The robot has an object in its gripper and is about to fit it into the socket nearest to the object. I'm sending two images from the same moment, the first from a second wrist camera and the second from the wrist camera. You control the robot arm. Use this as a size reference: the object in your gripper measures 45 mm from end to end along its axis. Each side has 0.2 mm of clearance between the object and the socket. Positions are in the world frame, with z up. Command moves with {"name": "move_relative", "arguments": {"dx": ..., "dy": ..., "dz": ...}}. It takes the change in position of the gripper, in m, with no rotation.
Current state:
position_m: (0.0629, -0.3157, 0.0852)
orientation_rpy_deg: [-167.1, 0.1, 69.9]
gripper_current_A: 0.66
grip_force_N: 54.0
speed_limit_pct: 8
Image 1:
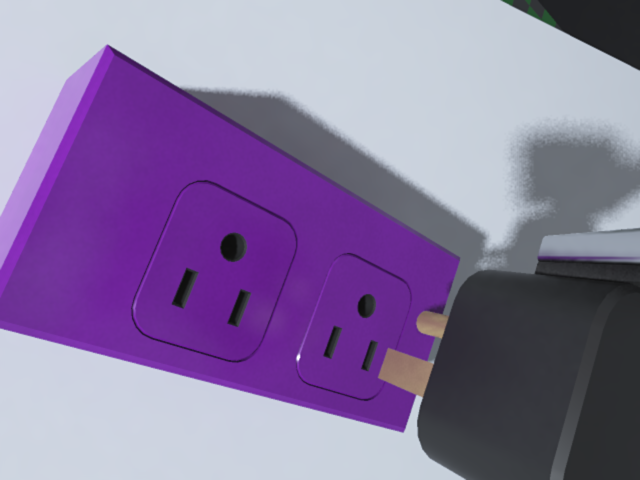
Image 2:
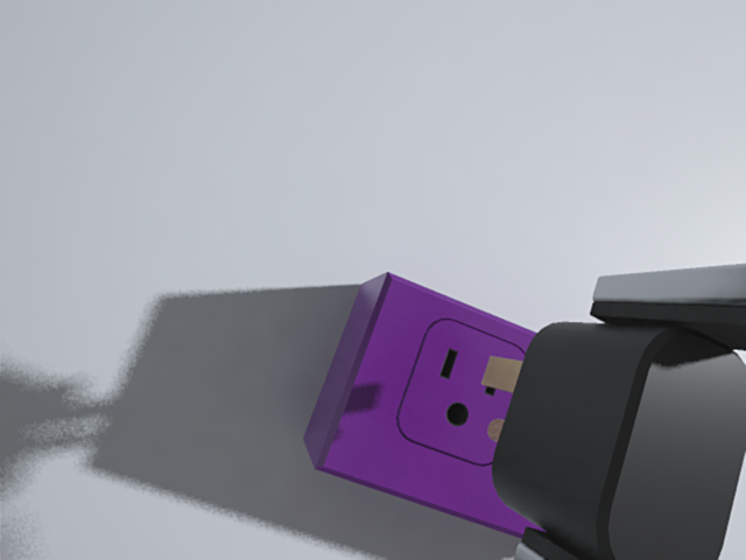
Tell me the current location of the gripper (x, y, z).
(0.0629, -0.3157, 0.0852)
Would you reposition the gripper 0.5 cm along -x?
{"name": "move_relative", "arguments": {"dx": -0.0050, "dy": 0.0000, "dz": 0.0000}}
